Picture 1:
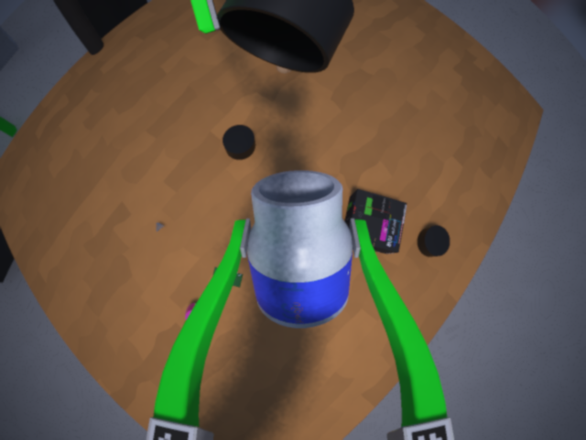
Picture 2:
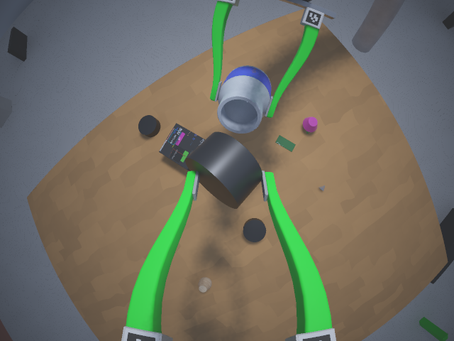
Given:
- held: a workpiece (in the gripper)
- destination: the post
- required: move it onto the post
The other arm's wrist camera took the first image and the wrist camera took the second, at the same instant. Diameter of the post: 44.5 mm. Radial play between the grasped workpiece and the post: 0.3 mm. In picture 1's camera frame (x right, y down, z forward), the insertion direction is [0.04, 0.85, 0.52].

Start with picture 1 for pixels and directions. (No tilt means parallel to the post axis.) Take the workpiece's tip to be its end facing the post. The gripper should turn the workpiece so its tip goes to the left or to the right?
So the tip goes to the right.
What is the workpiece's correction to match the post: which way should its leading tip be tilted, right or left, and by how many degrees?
Right, 28 degrees
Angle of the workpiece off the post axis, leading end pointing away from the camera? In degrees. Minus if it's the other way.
-21
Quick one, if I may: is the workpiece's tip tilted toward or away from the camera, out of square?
Toward
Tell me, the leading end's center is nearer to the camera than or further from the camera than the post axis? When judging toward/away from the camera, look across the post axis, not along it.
nearer
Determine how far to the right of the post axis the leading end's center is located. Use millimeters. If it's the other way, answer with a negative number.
-7.3
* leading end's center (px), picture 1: (271, 42)
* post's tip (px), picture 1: (296, 185)
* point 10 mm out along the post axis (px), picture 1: (295, 166)
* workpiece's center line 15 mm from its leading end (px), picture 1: (287, 15)
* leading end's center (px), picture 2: (235, 158)
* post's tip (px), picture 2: (239, 115)
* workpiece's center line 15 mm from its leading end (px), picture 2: (221, 172)
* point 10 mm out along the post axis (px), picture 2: (237, 121)
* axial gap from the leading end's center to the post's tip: 66.5 mm
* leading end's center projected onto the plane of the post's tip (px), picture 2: (247, 111)
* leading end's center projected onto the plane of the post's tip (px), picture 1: (281, 192)
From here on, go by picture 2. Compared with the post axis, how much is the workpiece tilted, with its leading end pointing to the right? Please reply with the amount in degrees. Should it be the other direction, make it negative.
26
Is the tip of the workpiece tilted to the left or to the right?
The tip is tilted to the right.
